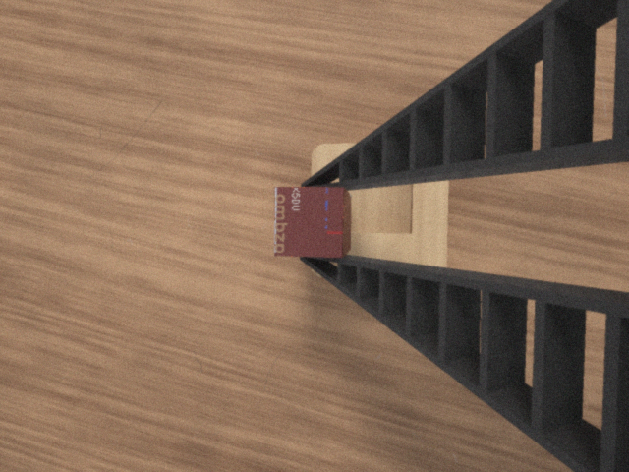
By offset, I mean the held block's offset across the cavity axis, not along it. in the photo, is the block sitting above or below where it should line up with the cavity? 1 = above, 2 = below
2

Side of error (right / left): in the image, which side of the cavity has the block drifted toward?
Left

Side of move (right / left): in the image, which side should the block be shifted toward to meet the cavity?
Right

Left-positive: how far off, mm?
18.8 mm
